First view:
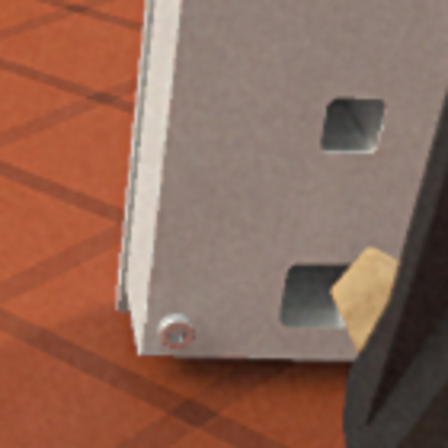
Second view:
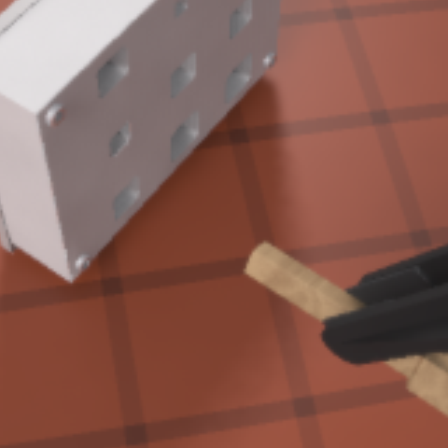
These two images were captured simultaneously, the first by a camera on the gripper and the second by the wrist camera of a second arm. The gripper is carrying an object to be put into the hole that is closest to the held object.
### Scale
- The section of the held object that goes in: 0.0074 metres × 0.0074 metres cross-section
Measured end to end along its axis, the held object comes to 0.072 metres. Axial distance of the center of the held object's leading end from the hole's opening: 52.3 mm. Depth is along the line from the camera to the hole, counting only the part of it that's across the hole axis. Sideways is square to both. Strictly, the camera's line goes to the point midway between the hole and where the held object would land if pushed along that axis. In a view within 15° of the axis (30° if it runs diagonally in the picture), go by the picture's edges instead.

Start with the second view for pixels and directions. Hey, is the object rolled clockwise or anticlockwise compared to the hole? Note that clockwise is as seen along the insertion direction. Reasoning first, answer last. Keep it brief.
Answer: Across its tip, its midline runs from (250, 268) to (259, 245)
Matched to the hole, that would run from (254, 264) to (255, 249)
So it's rolled about 29° clockwise
Answer: Clockwise
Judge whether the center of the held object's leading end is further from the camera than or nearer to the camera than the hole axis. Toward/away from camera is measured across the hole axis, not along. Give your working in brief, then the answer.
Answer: The second view: tip at (255, 257), hole at (120, 140)
The first view: tip at (373, 283), hole at (352, 125)
Let g be the gap along the axis, d the offset away from the second view's camera, and s the offset downward in the second view
s ≈ 7.8 mm
In the second view it looks 44.9 mm out along the axis: 0.91 g + 0.42 d - 0.01 s = 44.9
In the first view it looks 17.2 mm out along the axis: 0.45 g + 0.88 d - 0.13 s = 17.2
Solving: g = 52.2 mm, d = -6.0 mm
Answer: Nearer
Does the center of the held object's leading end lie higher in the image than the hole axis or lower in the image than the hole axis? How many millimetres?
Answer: Lower, 7.8 mm
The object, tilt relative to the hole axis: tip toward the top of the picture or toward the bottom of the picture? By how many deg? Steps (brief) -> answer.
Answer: Tip at (255, 257)
50 mm back along its center line: (419, 362)
If it were straight, that would be at (419, 361)
The difference has a component of 0.2 px toward the bottom of the picture
At about 4.05 px/mm, that's 0.2 / 4.05 = 0.0 mm
Its tail end leans asin(0.0 / 50) = 0° that way
Answer: 0°
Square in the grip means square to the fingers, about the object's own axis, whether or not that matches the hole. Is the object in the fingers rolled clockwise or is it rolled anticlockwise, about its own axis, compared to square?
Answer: Clockwise
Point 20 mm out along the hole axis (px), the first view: (385, 182)
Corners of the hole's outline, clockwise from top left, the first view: (329, 98), (387, 99), (375, 152), (319, 151)
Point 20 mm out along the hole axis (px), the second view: (177, 174)
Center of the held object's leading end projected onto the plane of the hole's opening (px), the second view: (97, 159)
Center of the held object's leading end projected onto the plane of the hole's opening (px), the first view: (289, 113)
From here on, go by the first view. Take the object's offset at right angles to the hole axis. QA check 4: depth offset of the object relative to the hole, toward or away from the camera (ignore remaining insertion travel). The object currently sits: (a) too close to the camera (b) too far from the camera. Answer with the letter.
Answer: a
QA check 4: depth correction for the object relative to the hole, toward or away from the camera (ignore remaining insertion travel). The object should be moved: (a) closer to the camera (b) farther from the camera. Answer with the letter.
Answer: b
